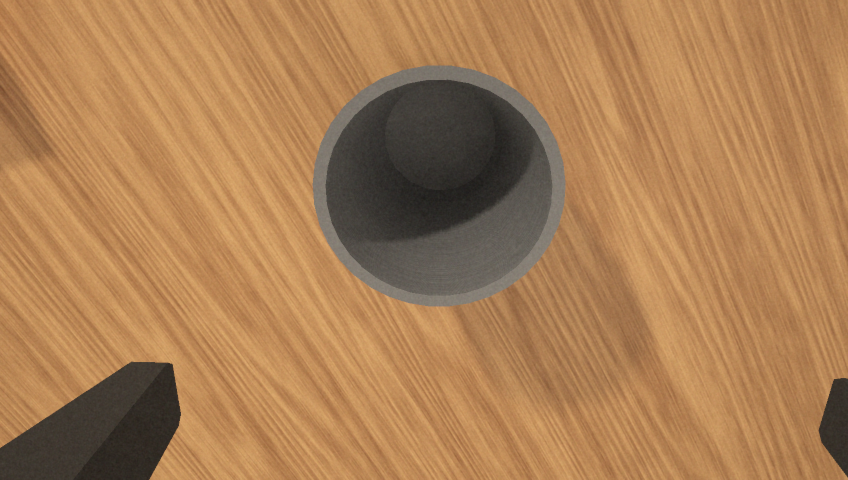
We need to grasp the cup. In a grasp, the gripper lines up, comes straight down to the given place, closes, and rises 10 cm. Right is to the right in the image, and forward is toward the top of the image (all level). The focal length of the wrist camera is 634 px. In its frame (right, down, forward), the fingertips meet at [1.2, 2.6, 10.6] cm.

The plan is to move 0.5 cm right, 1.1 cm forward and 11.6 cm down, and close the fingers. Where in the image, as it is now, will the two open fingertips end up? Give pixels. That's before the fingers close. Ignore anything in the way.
[325, 153] and [653, 158]

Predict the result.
It's held firmly, and lifts cleanly.

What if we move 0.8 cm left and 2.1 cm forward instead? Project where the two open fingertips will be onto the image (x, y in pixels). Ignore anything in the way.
[105, 278] and [803, 292]
